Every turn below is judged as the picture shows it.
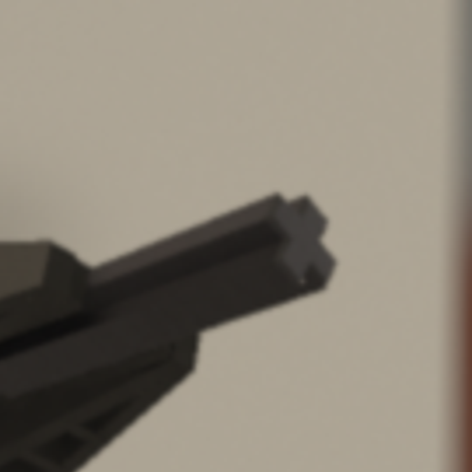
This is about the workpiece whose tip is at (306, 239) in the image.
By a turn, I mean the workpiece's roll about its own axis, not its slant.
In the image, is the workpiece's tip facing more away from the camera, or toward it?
Toward
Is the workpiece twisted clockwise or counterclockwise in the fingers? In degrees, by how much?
Clockwise, 19°
